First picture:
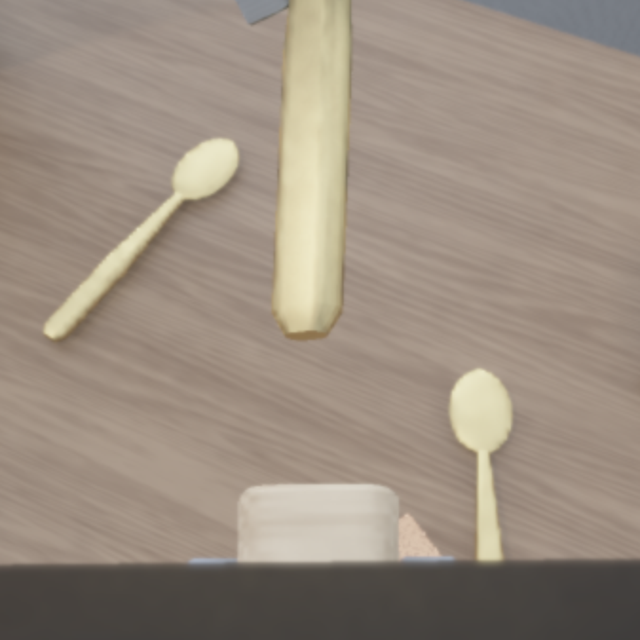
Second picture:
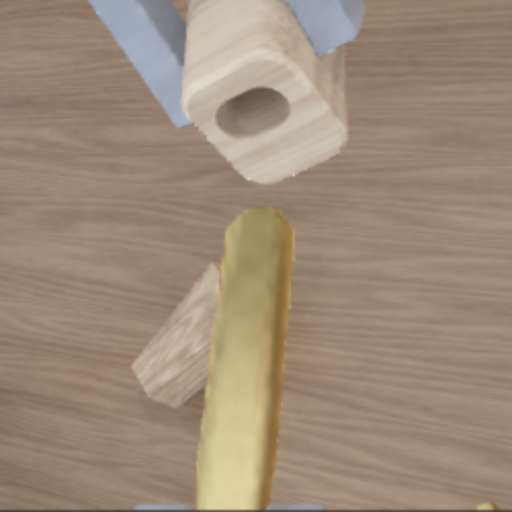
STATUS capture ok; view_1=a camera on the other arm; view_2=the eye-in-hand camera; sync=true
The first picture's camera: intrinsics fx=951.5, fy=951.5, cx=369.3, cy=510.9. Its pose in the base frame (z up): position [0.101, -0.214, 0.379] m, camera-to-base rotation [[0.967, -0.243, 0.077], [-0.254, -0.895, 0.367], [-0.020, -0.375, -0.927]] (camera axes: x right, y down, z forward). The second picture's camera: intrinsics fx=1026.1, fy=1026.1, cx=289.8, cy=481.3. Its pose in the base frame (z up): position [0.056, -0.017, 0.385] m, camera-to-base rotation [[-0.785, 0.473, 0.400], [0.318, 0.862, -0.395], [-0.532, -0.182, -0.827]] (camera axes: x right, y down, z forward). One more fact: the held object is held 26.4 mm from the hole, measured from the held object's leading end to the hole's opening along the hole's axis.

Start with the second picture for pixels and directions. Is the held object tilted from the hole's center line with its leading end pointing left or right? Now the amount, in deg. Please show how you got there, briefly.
Leading end at (262, 217)
50 mm back along its center line: (236, 466)
If it were straight, that would be at (256, 470)
The difference has a component of 20.1 px left
At about 6.58 px/mm, that's 20.1 / 6.58 = 3.1 mm
Its tail end leans asin(3.1 / 50) = 4° that way, so its leading end points right
So: 4 deg right

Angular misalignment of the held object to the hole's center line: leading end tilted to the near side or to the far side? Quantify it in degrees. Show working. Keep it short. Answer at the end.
If it were straight, the held object would be seen about 49° from end-on
It's seen about 48° from end-on
Its tail end leans 49 - 48 = 1° to the near side, so its leading end points to the far side
So: 1 deg to the far side

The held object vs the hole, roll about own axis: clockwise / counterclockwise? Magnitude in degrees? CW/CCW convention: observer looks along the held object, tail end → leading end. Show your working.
Across its leading end, its midline runs from (242, 218) to (282, 215)
Matched to the hole, that would run from (245, 223) to (279, 210)
So it's rolled about 24° clockwise
So: 24 deg clockwise

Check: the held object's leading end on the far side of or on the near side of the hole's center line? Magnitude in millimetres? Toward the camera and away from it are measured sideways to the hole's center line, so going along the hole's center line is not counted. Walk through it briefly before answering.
The second picture: leading end at (262, 217), hole at (252, 114)
The first picture: leading end at (306, 335), hole at (323, 496)
Let g be the gap along the axis, d the offset away from the second picture's camera, and s the offset to the right in the second picture
s ≈ 2.3 mm
In the second picture it looks 16.8 mm out along the axis: 0.69 g + 0.73 d - 0.01 s = 16.8
In the first picture it looks 26.0 mm out along the axis: 0.98 g - 0.14 d - 0.12 s = 26.0
Solving: g = 26.5 mm, d = -2.0 mm
So: 2.0 mm to the near side
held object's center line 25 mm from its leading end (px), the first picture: (312, 188)
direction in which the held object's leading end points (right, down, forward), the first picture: [-0.03, 0.99, -0.12]
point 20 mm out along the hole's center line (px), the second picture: (250, 195)
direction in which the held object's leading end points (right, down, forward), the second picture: [0.07, -0.88, 0.47]
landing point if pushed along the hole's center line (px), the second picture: (265, 107)
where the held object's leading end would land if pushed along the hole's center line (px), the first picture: (305, 496)

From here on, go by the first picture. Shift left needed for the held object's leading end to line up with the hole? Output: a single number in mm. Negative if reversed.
-2.9

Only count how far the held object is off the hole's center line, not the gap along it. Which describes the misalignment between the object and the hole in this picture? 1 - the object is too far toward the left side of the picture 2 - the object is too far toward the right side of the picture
1
